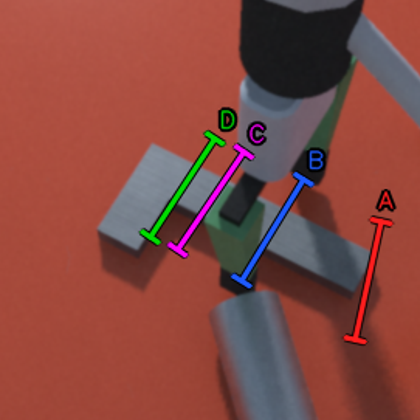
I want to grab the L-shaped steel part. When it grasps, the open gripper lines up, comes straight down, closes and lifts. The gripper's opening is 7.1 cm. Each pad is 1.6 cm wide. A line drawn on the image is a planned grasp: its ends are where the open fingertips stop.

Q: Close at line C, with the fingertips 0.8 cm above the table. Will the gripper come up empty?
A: No
